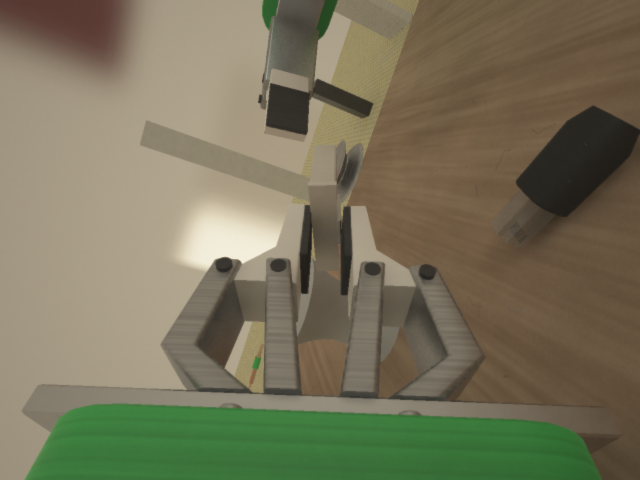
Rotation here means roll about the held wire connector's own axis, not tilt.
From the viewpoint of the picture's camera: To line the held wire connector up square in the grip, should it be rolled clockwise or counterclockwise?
clockwise
